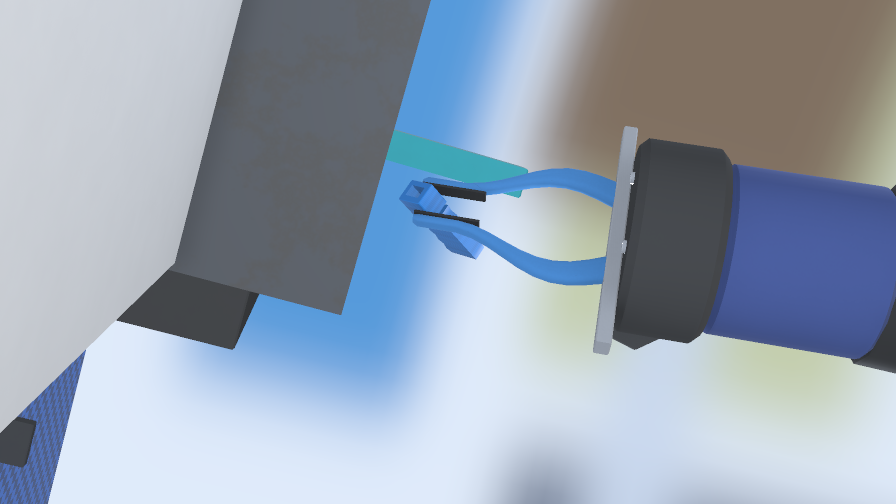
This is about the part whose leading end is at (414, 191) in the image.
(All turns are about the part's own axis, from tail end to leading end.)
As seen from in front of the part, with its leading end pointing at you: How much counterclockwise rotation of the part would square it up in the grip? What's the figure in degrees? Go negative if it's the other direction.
+25.7
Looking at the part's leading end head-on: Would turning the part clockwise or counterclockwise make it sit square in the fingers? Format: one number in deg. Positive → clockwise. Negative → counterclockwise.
-25.7
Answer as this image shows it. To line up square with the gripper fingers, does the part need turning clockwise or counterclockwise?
counterclockwise
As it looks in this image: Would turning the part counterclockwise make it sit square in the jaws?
yes
